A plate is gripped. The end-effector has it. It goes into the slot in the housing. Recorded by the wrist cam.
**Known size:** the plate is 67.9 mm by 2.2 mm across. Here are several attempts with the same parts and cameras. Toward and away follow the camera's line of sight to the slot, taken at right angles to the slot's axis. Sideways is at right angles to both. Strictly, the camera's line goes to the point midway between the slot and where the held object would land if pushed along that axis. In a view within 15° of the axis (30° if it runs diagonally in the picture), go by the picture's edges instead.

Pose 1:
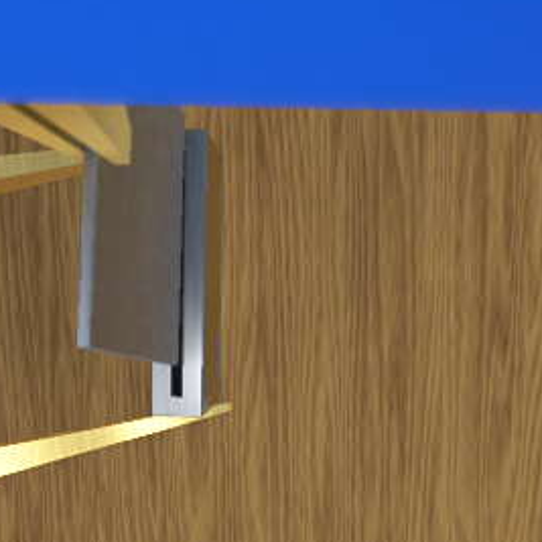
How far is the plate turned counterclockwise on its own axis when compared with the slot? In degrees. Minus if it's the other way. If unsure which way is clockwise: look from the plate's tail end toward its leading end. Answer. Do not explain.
0.0
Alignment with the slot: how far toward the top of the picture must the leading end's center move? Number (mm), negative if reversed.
-9
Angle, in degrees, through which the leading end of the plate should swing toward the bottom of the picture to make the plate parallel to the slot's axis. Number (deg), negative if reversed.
-5.2
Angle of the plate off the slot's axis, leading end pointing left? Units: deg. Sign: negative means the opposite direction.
0.7
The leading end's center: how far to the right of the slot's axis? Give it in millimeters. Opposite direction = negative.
1
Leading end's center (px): (177, 239)
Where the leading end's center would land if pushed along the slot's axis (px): (180, 241)
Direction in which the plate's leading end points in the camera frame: [-0.04, 0.11, 0.99]
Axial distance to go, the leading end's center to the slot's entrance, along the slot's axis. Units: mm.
Can't tell exactly from nearly end-on: roughly 0 to 24 mm. A look from the side would settle it.

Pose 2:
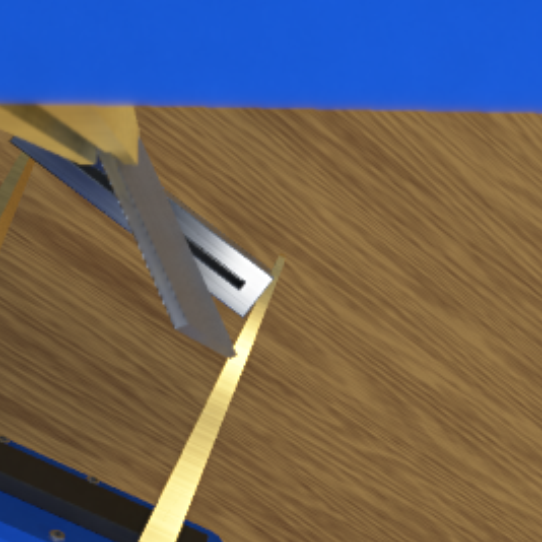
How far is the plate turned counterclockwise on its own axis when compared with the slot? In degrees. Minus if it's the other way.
-28.1
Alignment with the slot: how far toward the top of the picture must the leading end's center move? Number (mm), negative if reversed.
9
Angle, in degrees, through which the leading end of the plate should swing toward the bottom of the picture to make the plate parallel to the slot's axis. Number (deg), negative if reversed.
-11.8
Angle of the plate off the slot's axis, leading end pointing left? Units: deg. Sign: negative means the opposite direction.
-3.6
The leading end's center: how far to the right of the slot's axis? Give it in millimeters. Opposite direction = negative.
11
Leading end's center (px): (183, 243)
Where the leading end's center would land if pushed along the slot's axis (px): (185, 242)
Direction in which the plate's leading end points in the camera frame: [-0.03, 0.12, 0.99]
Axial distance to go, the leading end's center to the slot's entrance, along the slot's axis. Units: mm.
Can't tell exactly from nearly end-on: roughly 0 to 26 mm. A look from the side would settle it.

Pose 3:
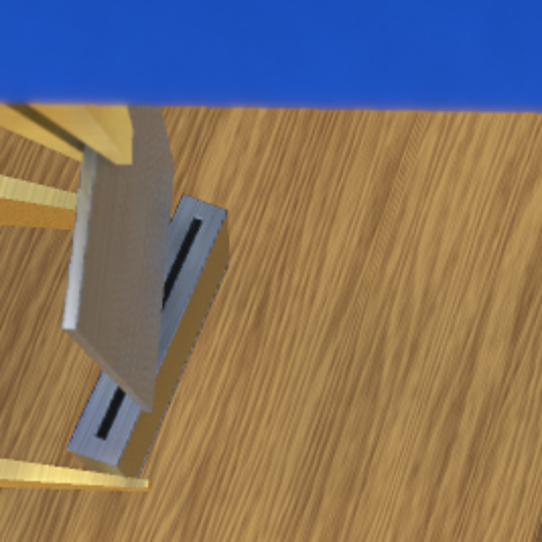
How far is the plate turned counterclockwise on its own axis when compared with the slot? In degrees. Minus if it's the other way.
17.4
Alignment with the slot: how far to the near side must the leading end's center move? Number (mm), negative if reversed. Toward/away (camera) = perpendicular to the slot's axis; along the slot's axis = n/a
5
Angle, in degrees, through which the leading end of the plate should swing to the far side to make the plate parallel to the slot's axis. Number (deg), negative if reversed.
-3.7
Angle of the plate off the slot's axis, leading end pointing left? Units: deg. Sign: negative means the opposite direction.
-2.4
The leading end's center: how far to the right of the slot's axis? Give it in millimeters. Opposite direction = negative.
5
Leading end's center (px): (159, 284)
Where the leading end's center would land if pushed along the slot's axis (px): (163, 300)
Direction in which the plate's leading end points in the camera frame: [-0.09, 0.26, 0.96]
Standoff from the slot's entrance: 13 mm

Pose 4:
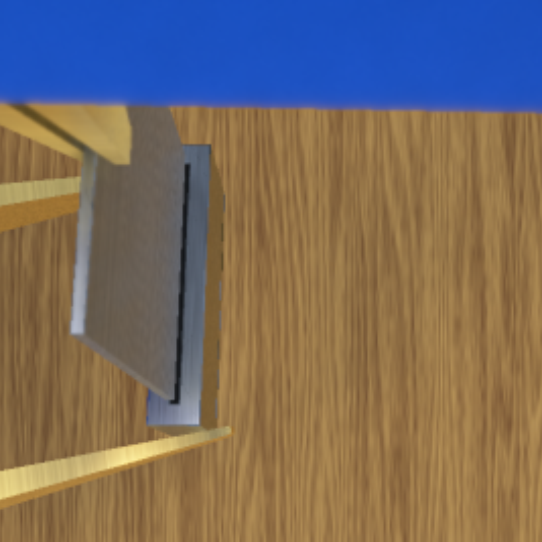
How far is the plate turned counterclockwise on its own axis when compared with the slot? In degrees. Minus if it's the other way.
0.0
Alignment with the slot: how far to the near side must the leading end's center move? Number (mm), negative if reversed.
0
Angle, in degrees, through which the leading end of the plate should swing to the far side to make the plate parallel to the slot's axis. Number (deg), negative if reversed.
-0.3
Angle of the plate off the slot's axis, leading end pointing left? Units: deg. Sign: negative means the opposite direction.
0.5
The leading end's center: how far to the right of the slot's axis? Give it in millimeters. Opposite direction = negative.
0
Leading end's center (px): (176, 273)
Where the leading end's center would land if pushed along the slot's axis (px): (179, 279)
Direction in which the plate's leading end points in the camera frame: [-0.04, 0.22, 0.97]
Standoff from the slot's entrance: 7 mm

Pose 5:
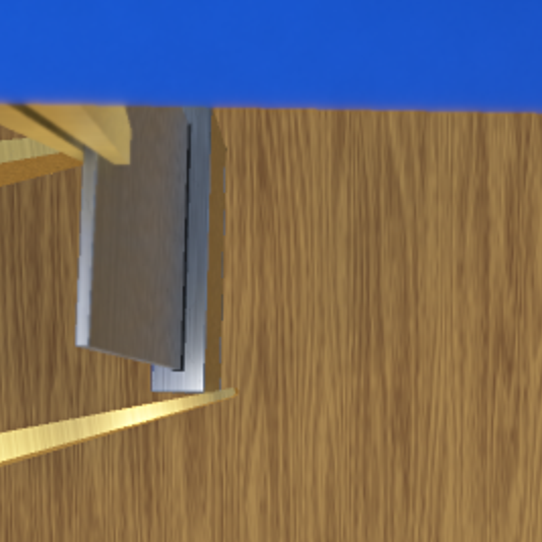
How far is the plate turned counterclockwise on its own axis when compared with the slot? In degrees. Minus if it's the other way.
0.0
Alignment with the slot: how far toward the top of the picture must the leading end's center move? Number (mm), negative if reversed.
0
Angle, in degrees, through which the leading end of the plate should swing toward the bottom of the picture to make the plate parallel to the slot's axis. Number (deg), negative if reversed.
0.0
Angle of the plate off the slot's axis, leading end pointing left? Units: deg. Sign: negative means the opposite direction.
0.0
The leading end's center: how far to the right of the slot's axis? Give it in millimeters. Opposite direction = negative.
0
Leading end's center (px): (180, 243)
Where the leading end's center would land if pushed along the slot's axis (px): (181, 244)
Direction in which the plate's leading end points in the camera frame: [-0.03, 0.12, 0.99]
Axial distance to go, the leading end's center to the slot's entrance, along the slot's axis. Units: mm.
Can't tell exactly from nearly end-on: roughly 0 to 20 mm. A look from the side would settle it.

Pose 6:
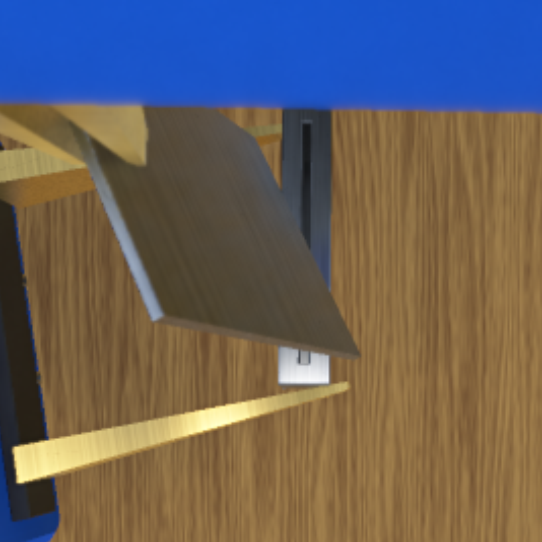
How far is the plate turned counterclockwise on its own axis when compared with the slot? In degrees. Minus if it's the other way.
27.0
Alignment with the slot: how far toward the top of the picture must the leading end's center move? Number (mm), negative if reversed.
4
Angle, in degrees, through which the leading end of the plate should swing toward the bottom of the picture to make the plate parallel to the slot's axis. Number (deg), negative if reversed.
-0.2
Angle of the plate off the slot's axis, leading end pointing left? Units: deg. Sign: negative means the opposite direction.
-20.9
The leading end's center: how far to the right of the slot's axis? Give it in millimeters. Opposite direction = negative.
-1
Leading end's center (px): (303, 245)
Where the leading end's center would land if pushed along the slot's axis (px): (303, 252)
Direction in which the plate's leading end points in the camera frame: [0.33, 0.13, 0.94]
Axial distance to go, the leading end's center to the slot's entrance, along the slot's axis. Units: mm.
Can't tell exactly from nearly end-on: roughly 4 to 29 mm. A look from the side would settle it.
